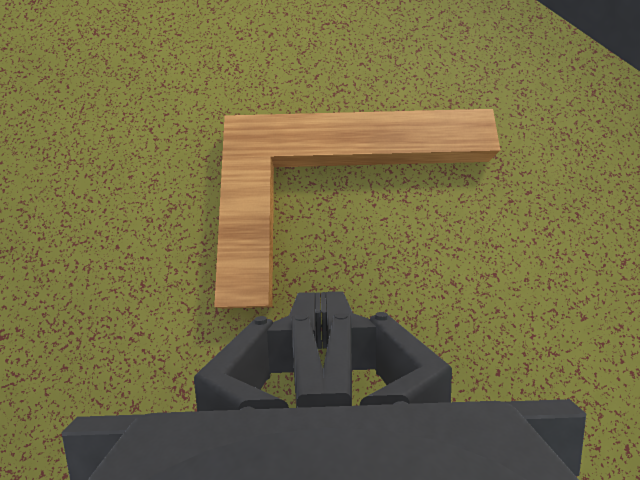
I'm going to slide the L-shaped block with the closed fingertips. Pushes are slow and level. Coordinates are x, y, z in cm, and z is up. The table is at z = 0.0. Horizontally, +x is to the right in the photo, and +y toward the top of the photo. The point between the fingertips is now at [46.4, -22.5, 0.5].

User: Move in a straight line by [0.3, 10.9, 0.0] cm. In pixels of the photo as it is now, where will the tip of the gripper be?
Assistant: [325, 114]

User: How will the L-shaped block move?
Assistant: It slides along with almost no turn.

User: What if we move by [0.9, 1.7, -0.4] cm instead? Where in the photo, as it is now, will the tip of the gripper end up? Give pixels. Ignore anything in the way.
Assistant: [338, 275]

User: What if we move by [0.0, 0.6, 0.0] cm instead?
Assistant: [320, 296]
